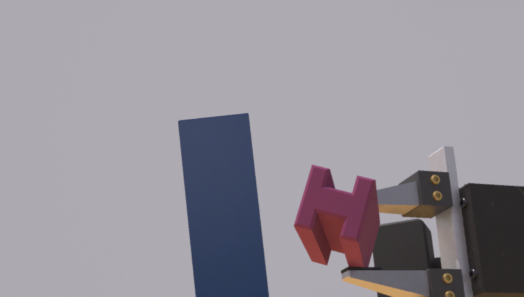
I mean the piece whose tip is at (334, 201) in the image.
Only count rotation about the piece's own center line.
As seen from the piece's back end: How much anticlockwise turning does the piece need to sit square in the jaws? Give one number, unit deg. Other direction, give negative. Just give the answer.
-20
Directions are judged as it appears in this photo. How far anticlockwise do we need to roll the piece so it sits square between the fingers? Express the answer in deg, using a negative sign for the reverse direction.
20
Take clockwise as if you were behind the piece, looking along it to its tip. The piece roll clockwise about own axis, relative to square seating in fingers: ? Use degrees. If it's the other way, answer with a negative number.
-20
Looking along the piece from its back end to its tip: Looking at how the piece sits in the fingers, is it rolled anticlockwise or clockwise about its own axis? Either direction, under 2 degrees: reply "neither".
anticlockwise
